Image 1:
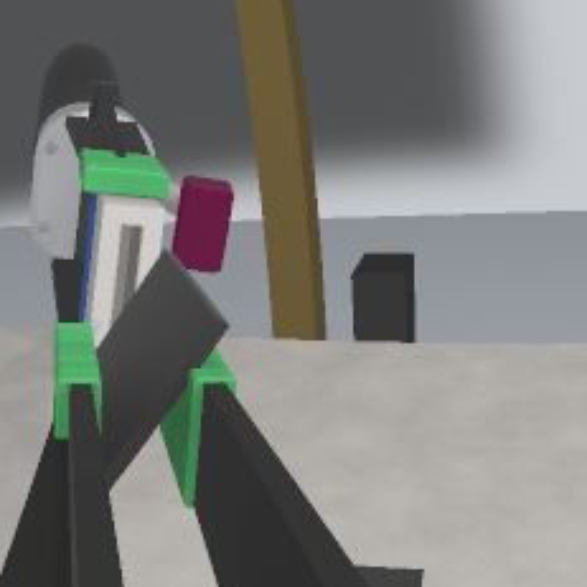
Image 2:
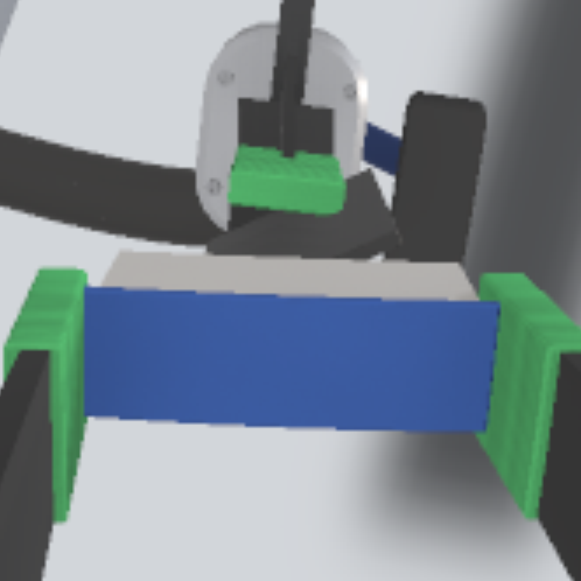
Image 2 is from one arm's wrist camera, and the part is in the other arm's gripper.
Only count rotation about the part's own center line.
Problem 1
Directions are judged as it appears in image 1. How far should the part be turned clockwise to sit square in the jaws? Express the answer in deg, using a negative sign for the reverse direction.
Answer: -32
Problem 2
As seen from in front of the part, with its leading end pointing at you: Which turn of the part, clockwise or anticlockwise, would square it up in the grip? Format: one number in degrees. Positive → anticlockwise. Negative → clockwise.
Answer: -32
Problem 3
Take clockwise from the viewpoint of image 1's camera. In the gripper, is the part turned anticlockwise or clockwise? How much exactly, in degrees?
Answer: 32 degrees clockwise
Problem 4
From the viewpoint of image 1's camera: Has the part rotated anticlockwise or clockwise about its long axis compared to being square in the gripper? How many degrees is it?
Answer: 32 degrees clockwise
